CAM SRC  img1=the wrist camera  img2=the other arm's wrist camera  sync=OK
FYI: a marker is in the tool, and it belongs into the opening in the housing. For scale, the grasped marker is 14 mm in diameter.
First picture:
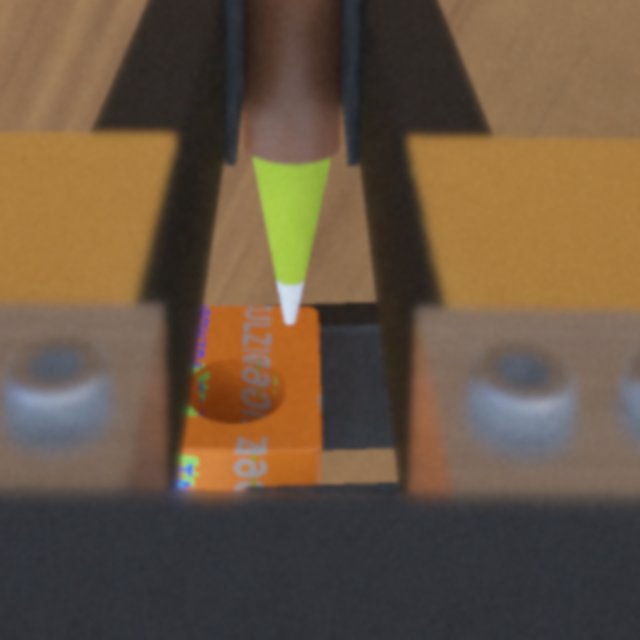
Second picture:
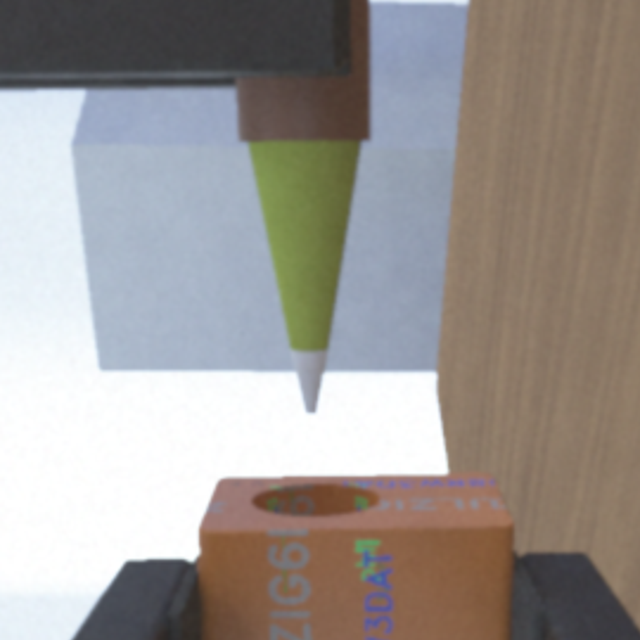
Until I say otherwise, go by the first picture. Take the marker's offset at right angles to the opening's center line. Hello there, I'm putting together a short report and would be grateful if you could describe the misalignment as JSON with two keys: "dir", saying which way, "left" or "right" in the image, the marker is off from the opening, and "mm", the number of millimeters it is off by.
{"dir": "right", "mm": 8.2}
